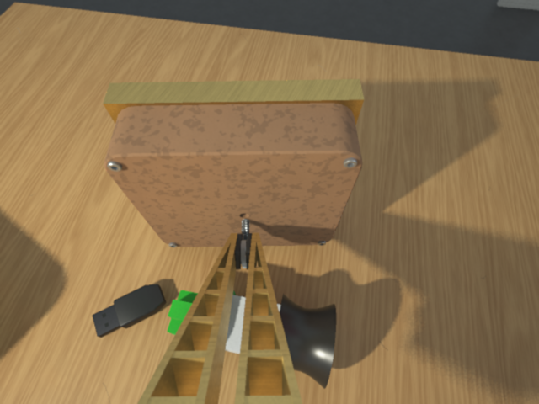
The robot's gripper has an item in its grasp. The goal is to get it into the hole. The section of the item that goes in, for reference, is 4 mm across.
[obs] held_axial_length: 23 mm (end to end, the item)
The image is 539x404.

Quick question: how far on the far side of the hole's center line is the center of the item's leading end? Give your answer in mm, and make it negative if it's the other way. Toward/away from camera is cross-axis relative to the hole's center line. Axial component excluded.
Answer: 4.6

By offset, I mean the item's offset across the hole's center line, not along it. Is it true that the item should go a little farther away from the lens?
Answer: No

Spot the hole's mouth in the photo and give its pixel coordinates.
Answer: [244, 215]

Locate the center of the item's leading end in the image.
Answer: [245, 220]

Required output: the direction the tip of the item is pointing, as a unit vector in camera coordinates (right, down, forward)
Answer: [-0.01, -0.88, 0.48]

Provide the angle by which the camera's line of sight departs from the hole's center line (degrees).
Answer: 63°

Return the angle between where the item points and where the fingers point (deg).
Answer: 36°

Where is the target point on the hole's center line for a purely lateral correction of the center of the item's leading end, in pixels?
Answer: [244, 215]

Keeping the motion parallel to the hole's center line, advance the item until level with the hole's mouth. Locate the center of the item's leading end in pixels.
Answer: [245, 219]

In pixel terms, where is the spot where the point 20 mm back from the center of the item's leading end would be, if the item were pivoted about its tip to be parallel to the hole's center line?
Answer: [244, 260]
